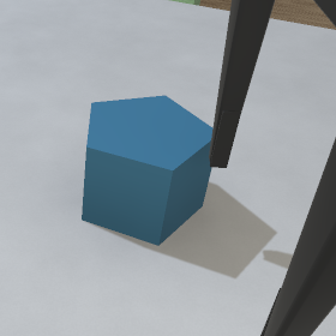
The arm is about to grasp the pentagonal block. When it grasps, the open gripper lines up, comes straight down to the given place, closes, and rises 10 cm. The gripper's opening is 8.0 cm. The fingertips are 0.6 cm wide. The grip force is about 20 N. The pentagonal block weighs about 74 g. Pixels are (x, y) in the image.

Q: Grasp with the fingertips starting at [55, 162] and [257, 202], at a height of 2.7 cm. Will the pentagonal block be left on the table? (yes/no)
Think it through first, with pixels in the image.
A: Way in: clear.
The fingers overlap it by 1.3 cm from their tips.
Width at the pads: 3.8 cm
Once gripped, the pads press on it about 20° from head-on.
Weight: about 74 g
Center of mass: [141, 165], 1.8 cm horizontally from the middle of where it's gripped
The pads can hold that.
Answer: no
